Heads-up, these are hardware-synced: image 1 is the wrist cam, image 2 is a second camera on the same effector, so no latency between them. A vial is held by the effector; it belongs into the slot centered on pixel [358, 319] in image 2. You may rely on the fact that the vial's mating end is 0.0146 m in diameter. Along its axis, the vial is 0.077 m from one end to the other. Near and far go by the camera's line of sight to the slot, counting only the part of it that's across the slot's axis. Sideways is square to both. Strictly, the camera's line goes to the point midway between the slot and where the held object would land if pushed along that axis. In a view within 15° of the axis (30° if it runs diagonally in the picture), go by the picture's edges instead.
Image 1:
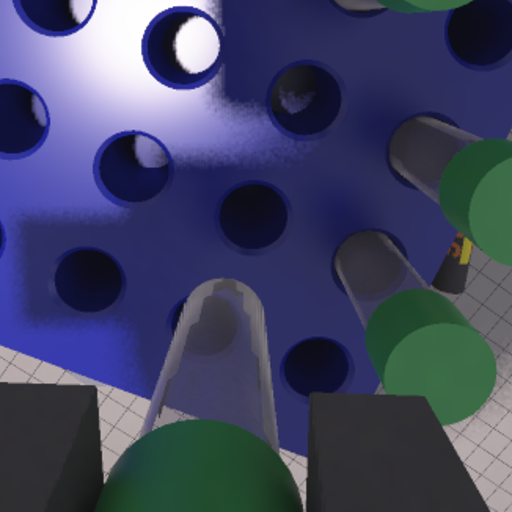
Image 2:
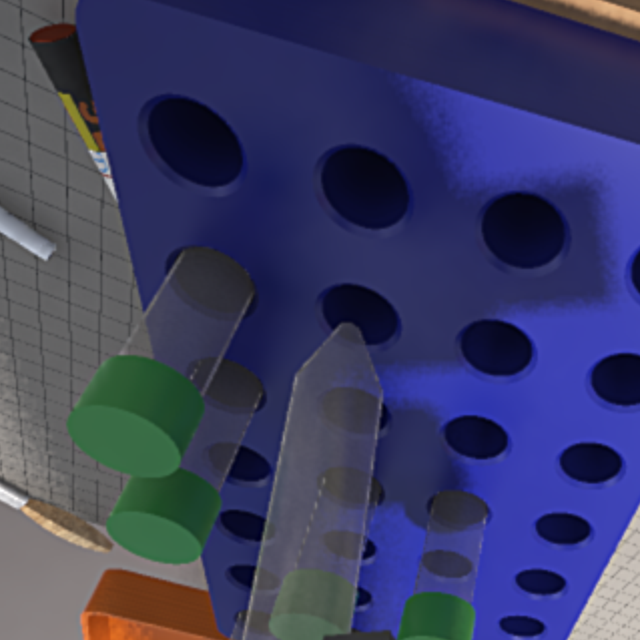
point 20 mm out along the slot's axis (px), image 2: (334, 387)
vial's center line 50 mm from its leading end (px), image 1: (211, 428)
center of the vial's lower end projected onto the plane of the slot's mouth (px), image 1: (224, 263)
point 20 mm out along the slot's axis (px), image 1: (259, 252)
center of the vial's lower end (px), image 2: (349, 330)
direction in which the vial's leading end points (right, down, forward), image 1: [0.03, -0.01, 1.00]

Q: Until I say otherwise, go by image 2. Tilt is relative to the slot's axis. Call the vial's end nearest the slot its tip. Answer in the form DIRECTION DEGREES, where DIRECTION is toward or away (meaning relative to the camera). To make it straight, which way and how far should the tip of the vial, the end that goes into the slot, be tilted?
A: away 6

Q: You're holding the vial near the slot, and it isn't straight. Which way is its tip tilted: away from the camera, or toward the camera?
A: toward
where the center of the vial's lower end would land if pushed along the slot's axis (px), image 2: (369, 272)
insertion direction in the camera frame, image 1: [-0.02, -0.18, 0.98]
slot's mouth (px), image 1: (253, 218)
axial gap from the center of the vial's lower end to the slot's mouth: 17.1 mm

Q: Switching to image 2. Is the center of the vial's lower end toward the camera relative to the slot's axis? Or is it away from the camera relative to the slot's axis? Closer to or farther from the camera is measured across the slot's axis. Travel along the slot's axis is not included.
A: toward

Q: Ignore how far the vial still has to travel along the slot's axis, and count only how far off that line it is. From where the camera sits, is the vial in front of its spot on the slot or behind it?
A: in front
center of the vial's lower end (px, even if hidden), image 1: (225, 297)

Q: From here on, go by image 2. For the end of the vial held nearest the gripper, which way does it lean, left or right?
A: right

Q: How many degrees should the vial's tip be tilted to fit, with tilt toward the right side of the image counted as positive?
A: 8°

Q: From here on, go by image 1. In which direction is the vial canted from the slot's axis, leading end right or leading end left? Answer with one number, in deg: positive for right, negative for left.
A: 2

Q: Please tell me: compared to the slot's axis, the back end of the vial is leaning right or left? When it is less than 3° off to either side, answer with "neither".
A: neither
